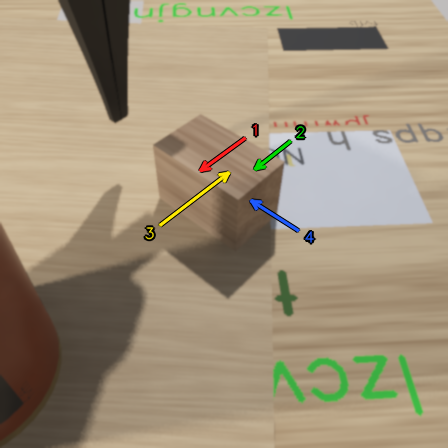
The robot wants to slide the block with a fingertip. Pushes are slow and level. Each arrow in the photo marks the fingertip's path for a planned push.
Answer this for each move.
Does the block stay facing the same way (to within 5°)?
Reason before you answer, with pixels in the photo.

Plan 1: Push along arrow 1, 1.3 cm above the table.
Center of mass: [217, 181]
Path: [244, 138] to [201, 170]
Looking along the push, its line passes 1.8 cm right of the center of mass.
Pushing on the right turns it counterclockwise.
Answer: No.
